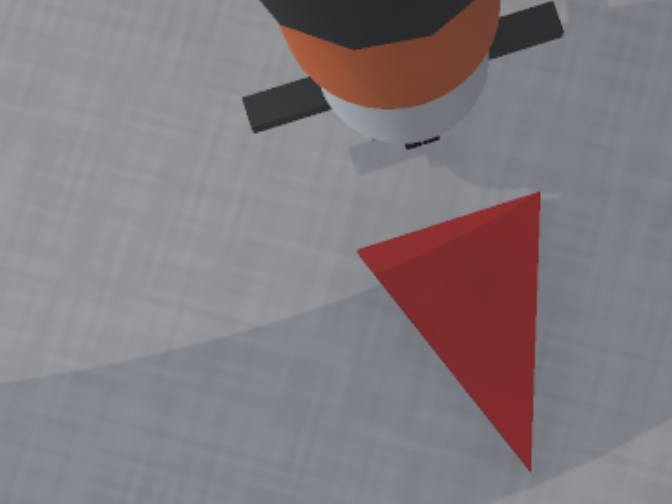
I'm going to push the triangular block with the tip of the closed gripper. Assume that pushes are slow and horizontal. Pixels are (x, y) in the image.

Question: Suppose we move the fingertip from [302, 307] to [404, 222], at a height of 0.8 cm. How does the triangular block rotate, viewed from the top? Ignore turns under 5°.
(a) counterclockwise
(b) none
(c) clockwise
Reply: c
